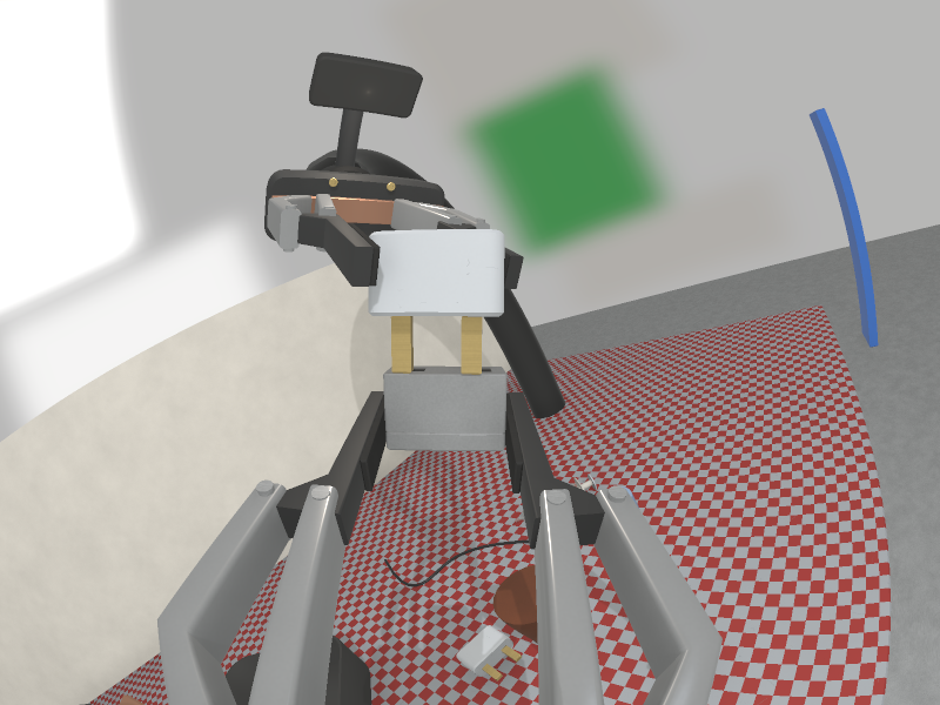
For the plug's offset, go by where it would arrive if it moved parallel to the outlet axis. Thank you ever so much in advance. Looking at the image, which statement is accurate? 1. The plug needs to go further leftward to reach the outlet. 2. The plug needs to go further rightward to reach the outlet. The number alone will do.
2
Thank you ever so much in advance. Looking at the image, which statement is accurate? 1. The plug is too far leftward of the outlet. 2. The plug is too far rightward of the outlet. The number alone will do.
1
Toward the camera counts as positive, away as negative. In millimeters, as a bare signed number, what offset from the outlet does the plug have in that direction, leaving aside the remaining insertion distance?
6.1
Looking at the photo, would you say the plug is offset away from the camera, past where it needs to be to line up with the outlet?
No
